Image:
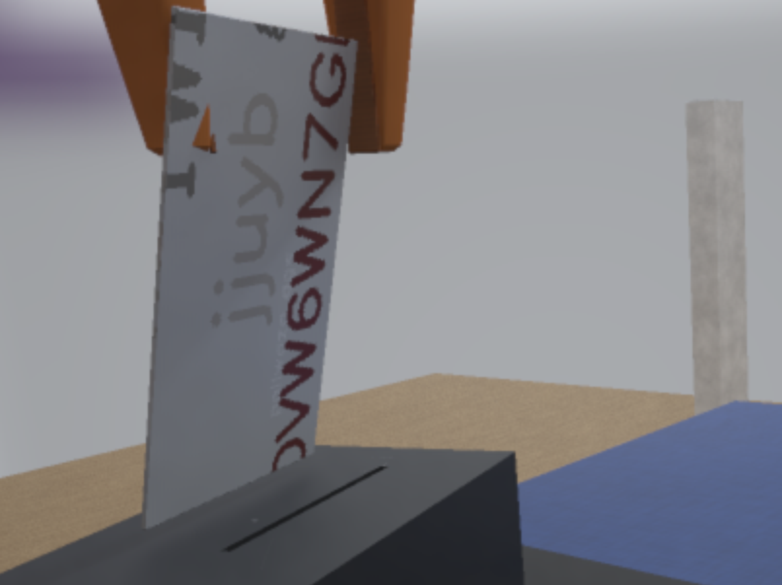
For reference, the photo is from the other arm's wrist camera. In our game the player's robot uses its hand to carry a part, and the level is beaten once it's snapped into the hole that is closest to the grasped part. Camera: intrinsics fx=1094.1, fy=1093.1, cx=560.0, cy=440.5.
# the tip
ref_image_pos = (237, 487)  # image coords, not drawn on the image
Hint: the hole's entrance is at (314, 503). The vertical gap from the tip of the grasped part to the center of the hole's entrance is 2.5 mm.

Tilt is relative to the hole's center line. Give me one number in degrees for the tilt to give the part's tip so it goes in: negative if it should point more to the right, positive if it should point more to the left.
-11°

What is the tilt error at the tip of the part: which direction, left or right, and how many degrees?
Left, 11°

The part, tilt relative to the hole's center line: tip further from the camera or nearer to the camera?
further

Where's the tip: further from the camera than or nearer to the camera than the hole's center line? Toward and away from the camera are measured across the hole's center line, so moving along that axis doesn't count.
further

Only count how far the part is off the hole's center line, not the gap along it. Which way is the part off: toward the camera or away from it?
Away from the camera, 10 mm.

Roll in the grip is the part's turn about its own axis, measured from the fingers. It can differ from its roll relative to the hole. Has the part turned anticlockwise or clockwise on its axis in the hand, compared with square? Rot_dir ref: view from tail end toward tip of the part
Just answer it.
anticlockwise

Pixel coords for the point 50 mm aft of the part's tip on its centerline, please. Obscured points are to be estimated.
(259, 233)

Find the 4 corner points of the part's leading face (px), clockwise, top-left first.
(146, 527), (306, 454), (310, 455), (150, 528)

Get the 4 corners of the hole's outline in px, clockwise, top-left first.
(220, 550), (379, 466), (387, 467), (231, 551)

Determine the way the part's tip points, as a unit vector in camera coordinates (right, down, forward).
[-0.17, 0.94, 0.31]

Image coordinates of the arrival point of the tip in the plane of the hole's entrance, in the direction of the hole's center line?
(238, 499)

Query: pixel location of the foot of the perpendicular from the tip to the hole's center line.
(312, 491)

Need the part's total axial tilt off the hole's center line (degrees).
14°
